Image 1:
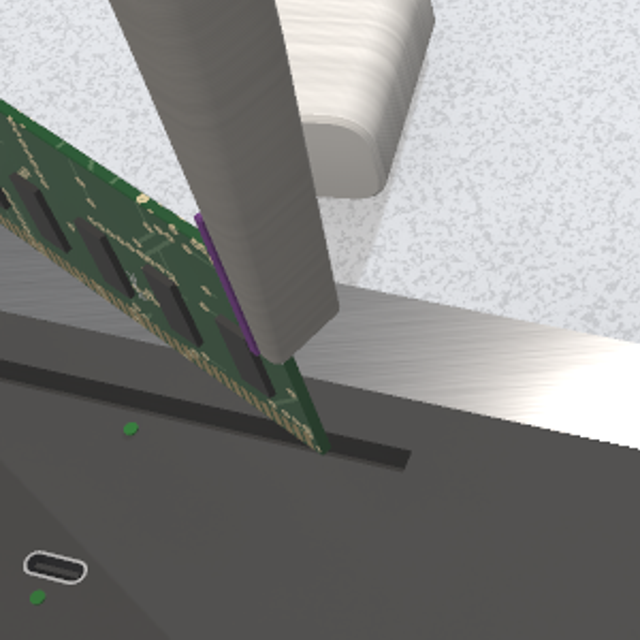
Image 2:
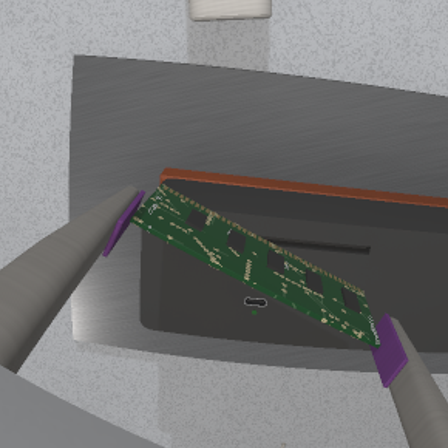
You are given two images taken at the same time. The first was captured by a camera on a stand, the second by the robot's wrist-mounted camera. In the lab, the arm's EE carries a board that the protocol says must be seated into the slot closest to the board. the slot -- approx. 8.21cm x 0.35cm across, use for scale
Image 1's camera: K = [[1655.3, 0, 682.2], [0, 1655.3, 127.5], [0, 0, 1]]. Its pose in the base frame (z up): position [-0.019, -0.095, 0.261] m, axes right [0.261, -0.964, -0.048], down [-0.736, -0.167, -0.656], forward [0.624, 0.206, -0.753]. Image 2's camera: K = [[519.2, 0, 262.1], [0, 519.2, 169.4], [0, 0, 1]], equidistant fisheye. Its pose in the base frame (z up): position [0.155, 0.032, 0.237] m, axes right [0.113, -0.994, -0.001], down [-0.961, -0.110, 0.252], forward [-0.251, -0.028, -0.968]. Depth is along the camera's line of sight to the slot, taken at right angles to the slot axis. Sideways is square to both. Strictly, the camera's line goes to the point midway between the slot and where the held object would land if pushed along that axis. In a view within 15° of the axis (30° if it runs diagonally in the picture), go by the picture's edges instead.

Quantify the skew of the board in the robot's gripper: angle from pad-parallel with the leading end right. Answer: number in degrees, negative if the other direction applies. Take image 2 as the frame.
2.5
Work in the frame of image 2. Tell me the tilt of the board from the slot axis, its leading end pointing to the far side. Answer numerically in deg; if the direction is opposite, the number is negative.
2.2
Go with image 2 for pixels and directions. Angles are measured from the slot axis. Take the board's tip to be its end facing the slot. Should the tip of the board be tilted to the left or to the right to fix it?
The tip should be tilted to the left.
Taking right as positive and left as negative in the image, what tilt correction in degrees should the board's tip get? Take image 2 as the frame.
-1.9°
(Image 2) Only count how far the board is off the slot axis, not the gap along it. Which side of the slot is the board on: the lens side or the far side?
the lens side
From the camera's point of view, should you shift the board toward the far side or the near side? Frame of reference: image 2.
The far side
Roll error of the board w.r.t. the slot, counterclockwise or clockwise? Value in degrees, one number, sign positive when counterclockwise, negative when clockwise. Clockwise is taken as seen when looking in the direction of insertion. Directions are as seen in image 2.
-22.4
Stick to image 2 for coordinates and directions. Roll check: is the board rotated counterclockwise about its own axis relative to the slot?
No
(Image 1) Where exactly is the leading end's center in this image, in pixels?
(132, 312)
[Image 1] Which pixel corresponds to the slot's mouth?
(146, 403)
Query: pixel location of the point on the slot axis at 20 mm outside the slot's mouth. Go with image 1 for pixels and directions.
(103, 325)
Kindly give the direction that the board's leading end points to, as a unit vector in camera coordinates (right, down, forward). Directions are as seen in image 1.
[0.07, 0.69, 0.72]
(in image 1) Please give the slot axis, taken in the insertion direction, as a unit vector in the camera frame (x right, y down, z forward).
[0.05, 0.66, 0.75]
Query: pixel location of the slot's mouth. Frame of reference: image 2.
(263, 240)
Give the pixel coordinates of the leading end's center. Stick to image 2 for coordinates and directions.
(264, 241)
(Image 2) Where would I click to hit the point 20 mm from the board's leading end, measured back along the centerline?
(262, 263)
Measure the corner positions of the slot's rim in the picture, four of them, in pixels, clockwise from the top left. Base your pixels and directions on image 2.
(155, 223), (370, 246), (369, 254), (154, 232)
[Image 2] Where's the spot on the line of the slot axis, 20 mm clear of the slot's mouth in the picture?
(263, 262)
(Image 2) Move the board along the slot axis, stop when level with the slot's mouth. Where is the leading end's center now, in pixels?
(263, 225)
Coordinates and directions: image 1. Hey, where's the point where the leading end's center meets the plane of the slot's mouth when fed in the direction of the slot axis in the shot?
(161, 369)
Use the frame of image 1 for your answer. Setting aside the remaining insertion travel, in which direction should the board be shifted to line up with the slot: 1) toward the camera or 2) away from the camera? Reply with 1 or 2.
1
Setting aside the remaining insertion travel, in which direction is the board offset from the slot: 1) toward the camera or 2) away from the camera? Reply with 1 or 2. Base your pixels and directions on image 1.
2
